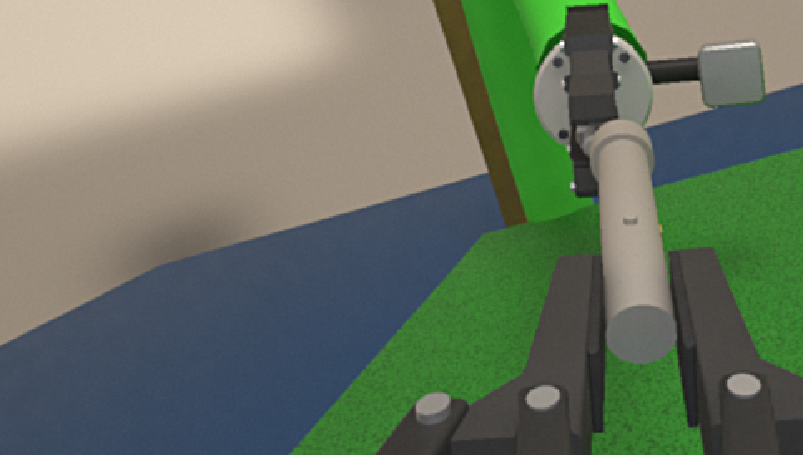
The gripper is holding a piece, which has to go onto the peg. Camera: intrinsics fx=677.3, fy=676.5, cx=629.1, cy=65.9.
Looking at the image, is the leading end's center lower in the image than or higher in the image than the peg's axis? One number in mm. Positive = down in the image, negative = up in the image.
-1

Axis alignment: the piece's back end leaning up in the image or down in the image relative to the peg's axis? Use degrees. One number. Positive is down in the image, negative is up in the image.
12

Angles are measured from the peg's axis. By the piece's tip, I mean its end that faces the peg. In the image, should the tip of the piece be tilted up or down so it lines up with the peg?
down
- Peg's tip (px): (594, 147)
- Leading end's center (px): (620, 147)
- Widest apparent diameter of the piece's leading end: 61 px
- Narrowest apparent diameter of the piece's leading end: 55 px
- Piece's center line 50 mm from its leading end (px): (630, 236)
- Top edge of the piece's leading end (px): (621, 119)
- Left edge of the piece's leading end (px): (590, 147)
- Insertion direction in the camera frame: [-0.05, -0.11, 0.99]
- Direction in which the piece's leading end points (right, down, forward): [-0.06, -0.31, 0.95]
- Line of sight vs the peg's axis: 13°

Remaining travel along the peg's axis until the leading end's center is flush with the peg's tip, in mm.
Hard to tell from nearly end-on: about 0 to 16 mm. A look from the side would settle it.
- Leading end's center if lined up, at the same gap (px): (594, 149)
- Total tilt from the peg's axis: 12°
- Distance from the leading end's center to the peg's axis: 8 mm
